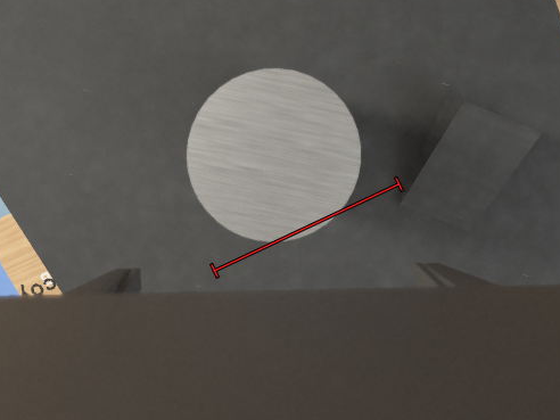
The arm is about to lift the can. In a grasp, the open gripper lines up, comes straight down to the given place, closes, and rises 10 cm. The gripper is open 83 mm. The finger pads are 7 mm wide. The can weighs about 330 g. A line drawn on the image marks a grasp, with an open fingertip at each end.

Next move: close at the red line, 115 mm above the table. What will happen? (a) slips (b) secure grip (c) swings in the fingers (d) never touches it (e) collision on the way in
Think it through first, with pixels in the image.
Open fingertips: [214, 270] and [399, 184]
Way in: clear.
The fingers overlap it by 7 mm from their tips.
They meet a corner or a slope.
That's too steep for friction to hold.
Answer: a
